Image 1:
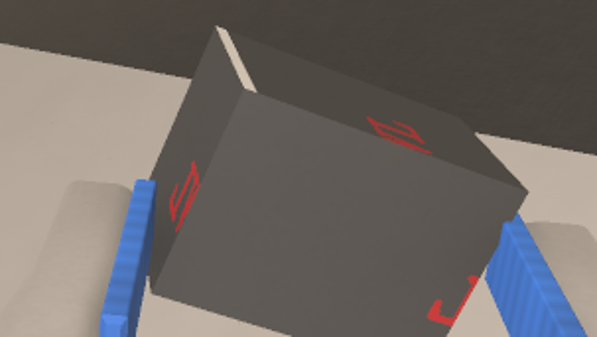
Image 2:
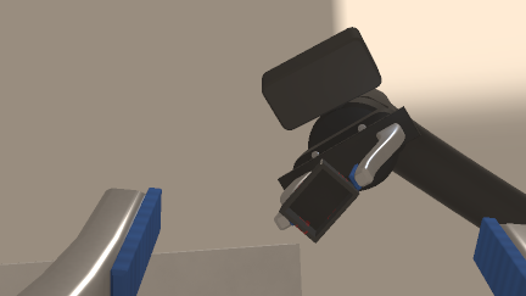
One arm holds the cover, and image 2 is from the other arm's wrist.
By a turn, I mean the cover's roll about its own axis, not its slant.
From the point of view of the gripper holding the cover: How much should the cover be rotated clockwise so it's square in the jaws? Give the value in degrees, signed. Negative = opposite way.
-19
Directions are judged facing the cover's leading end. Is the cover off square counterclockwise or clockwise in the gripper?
Counterclockwise
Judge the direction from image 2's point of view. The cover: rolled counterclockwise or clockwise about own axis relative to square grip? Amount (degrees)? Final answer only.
19 deg counterclockwise
